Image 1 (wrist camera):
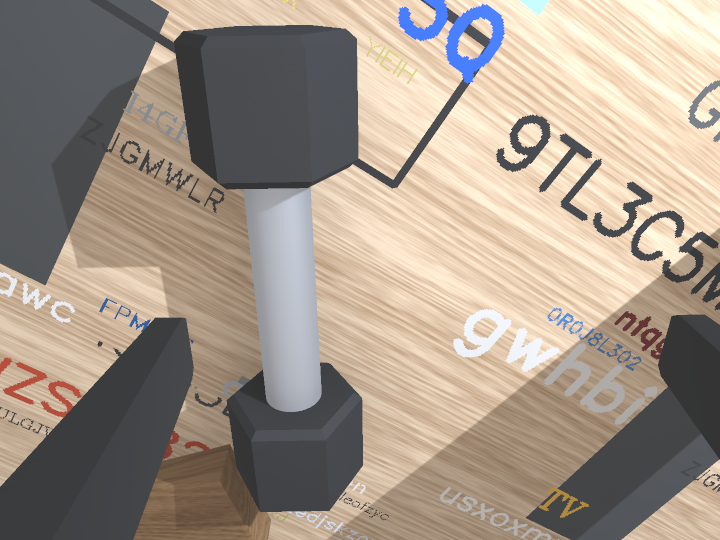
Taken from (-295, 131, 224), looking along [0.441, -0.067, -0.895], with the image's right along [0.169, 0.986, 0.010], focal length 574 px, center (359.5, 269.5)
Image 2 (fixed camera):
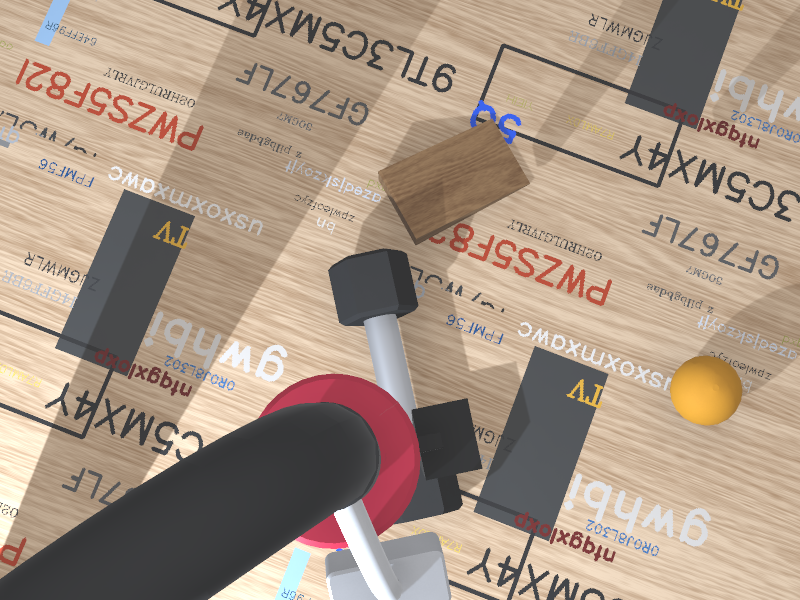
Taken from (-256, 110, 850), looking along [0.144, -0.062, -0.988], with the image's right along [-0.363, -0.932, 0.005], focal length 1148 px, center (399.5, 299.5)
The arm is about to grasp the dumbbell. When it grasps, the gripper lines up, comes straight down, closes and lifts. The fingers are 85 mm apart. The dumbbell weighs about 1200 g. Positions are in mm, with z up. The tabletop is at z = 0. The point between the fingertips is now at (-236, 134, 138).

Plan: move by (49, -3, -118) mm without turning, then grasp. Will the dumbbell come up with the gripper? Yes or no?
No

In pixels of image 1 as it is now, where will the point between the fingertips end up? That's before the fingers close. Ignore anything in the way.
(400, 279)

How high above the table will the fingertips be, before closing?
20 mm

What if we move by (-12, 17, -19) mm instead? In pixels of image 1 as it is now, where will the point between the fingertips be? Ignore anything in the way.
(495, 224)

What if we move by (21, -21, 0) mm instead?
(334, 446)

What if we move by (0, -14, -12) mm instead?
(352, 318)

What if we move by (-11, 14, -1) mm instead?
(499, 273)
